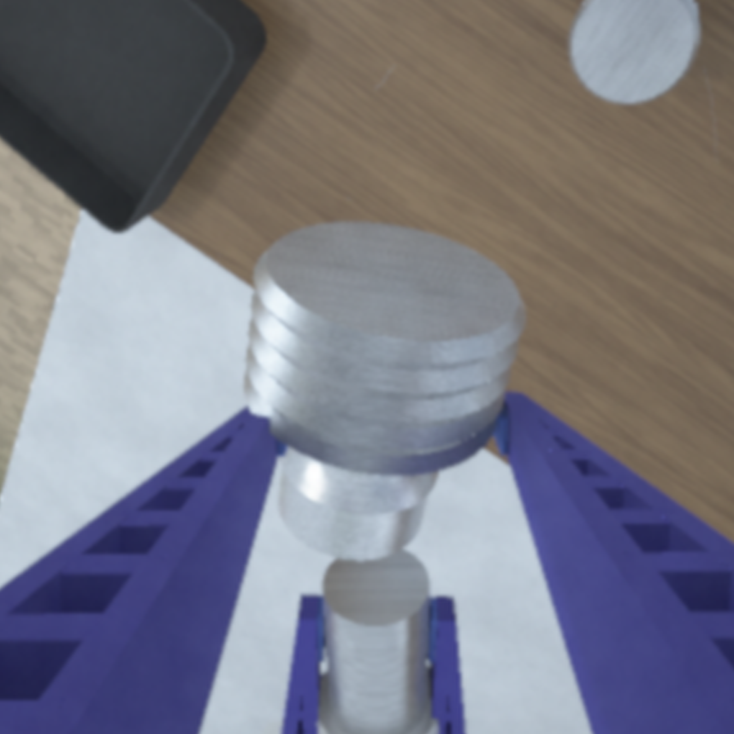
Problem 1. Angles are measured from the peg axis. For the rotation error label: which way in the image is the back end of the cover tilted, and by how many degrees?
Right, 10°

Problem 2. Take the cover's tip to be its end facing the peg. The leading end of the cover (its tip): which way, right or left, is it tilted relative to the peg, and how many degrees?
Left, 10°

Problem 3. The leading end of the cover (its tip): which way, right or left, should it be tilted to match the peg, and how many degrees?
Right, 10°

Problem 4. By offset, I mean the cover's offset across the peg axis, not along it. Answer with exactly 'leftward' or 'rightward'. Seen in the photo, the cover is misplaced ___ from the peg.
leftward

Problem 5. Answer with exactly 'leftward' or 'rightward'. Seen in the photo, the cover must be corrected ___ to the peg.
rightward

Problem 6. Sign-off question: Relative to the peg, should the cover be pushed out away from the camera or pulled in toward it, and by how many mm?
Out away from the camera, 3.9 mm

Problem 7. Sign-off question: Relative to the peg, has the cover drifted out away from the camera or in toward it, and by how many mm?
In toward the camera, 3.9 mm

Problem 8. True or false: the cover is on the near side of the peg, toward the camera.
True
